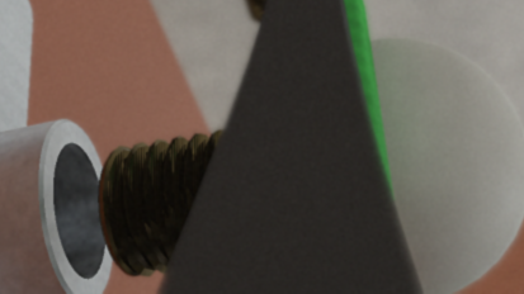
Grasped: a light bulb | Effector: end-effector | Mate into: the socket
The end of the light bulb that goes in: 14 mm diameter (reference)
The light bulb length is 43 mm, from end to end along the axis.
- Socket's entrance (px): (80, 209)
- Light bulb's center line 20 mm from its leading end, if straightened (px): (306, 178)
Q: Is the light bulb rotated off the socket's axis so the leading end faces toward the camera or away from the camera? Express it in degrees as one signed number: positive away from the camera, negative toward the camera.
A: 4.7
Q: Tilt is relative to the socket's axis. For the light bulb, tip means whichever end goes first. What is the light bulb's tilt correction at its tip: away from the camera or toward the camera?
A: The tip needs 4.7° toward the camera.
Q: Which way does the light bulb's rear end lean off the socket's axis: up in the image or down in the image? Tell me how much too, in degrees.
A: Down, 0.9 degrees
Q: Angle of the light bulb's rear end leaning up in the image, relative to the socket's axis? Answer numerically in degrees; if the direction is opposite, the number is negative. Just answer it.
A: -0.9
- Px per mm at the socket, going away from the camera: 3.4
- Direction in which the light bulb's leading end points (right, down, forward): [-0.94, 0.22, 0.25]
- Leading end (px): (124, 211)
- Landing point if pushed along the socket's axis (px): (68, 222)
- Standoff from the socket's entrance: 6.4 mm
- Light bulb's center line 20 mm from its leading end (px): (303, 182)
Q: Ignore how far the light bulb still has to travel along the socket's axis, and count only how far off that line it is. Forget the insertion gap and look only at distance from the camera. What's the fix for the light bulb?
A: Move it away from the camera.
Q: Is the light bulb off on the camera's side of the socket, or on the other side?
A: the camera's side
